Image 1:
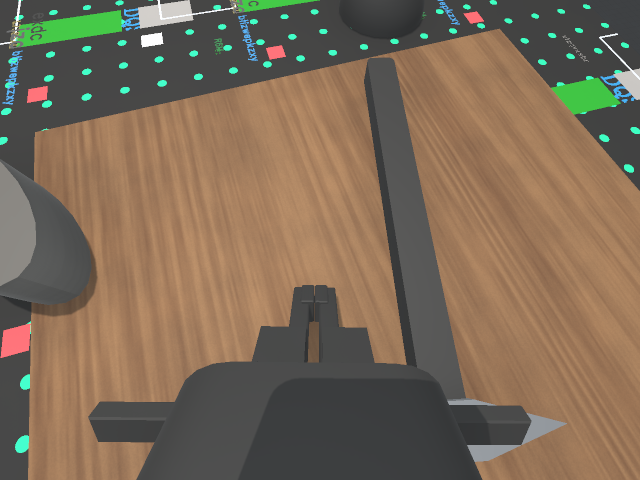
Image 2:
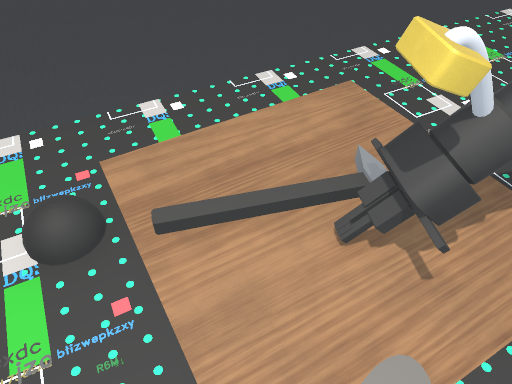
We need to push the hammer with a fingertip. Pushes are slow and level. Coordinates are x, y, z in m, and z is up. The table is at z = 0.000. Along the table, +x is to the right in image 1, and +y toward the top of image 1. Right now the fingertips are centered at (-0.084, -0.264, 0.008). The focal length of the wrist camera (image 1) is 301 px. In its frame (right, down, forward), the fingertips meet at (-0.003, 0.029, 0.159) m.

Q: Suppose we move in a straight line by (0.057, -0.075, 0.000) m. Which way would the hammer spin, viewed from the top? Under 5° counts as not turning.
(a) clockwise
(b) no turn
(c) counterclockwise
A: c
